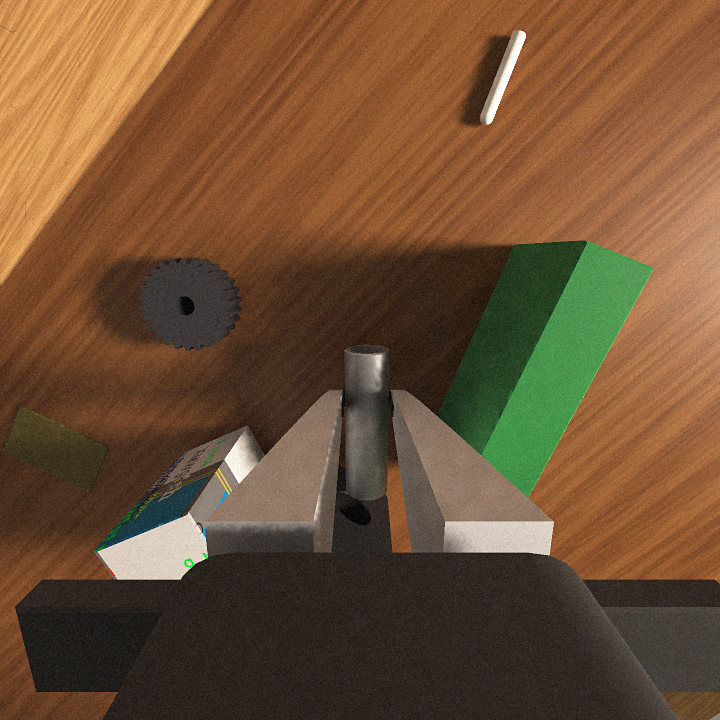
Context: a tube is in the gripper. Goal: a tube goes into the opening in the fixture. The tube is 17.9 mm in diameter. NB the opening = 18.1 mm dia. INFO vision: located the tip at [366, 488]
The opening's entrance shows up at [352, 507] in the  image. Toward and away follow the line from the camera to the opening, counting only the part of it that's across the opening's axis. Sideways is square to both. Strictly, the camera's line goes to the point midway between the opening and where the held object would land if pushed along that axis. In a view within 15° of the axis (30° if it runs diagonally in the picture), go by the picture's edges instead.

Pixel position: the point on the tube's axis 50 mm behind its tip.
[366, 377]

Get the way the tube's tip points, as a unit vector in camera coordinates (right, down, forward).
[0.00, 0.97, 0.24]

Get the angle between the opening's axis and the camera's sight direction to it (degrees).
61 degrees

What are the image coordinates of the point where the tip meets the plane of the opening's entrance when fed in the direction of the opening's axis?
[352, 506]

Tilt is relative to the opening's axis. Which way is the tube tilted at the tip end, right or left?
Right

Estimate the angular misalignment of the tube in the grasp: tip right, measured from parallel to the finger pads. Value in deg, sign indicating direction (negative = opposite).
0

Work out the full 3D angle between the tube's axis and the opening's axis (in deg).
34 degrees
